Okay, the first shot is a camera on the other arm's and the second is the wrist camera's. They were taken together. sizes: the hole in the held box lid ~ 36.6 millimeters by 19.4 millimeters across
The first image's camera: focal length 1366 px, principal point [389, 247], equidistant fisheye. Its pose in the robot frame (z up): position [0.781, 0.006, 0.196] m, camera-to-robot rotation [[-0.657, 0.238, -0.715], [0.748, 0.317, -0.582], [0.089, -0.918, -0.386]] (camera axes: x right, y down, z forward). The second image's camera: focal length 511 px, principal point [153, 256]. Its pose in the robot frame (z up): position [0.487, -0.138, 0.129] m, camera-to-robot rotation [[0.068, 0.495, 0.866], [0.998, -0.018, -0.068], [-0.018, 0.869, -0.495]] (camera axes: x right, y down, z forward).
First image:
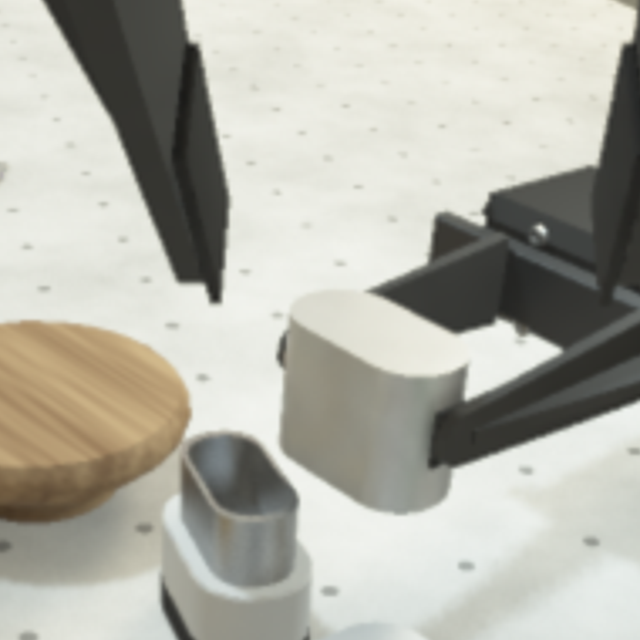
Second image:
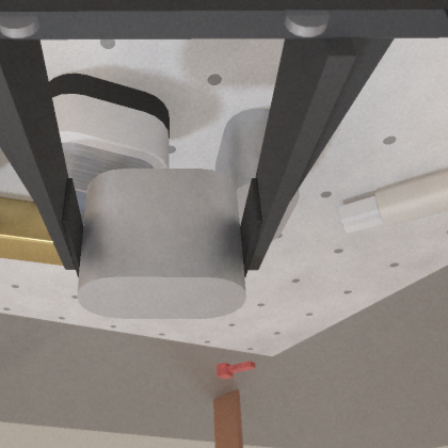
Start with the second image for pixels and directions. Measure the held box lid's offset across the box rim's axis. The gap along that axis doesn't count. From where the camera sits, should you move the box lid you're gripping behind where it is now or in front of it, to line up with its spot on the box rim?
Behind
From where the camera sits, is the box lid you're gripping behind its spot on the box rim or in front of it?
In front
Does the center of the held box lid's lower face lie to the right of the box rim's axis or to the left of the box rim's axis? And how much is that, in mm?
right, 18 mm
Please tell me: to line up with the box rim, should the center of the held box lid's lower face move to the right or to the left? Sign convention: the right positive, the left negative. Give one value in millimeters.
-18
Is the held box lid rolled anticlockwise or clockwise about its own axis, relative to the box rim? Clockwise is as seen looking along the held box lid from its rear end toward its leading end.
anticlockwise
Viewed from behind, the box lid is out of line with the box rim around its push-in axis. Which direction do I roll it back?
Clockwise
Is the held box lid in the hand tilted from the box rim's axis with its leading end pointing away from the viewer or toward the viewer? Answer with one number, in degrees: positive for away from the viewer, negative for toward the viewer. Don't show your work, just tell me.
+1
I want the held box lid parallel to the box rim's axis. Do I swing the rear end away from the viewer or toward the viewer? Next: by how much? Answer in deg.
away, 1 degree
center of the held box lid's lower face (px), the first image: [362, 465]
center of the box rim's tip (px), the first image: [238, 473]
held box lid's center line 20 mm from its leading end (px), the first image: [372, 379]
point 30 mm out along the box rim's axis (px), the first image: [244, 345]
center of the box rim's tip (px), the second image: [97, 211]
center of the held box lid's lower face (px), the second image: [161, 195]
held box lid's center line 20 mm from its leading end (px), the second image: [161, 260]
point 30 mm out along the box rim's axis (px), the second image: [89, 302]
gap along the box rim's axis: 6 mm
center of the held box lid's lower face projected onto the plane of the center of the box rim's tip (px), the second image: [161, 178]
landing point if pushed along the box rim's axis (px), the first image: [360, 488]
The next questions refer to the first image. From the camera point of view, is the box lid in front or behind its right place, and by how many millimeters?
In front, 2 mm
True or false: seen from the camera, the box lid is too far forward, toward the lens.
True
